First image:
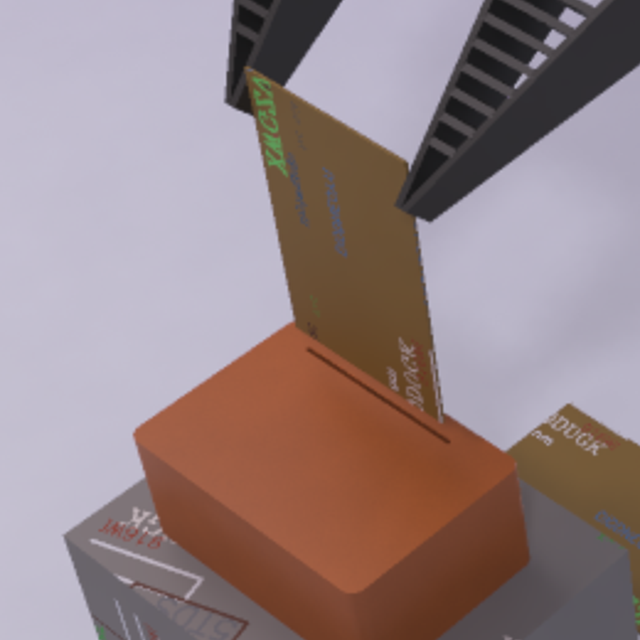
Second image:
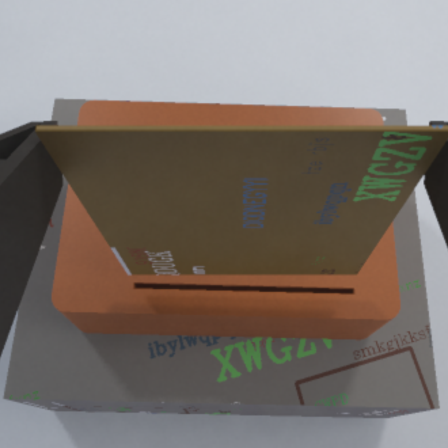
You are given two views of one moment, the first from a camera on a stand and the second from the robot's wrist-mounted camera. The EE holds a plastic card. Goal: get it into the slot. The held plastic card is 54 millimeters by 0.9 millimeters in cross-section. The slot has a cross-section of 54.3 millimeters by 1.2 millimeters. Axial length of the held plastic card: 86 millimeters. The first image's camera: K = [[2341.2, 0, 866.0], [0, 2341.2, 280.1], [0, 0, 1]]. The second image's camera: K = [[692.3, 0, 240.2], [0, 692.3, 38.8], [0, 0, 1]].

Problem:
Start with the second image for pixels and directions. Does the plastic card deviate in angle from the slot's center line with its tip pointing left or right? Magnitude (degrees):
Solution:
right, 1.9°
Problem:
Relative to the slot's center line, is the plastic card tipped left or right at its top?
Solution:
left
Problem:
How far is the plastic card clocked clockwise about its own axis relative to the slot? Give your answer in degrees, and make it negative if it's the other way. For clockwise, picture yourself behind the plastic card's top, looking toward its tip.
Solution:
-1.0
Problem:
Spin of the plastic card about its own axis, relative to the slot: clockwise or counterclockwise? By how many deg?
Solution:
counterclockwise, 1.0°
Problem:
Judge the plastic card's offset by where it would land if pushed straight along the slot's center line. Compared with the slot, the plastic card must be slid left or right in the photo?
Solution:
Right
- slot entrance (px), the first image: (376, 394)
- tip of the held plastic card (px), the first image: (368, 374)
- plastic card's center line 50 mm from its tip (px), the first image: (344, 228)
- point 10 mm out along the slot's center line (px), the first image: (371, 366)
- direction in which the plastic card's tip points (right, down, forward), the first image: [-0.03, 0.73, 0.69]
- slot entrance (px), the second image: (244, 288)
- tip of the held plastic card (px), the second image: (242, 273)
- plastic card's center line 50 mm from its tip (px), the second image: (243, 210)
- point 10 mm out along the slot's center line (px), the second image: (245, 279)
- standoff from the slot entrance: 9.1 mm
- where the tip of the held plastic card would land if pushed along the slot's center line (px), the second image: (241, 281)
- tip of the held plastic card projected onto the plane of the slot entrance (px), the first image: (374, 399)
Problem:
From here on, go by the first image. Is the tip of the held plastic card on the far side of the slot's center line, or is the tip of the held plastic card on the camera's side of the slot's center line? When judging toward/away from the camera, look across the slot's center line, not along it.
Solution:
camera's side
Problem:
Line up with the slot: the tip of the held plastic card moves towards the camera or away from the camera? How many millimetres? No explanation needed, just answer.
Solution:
away, 1.6 mm
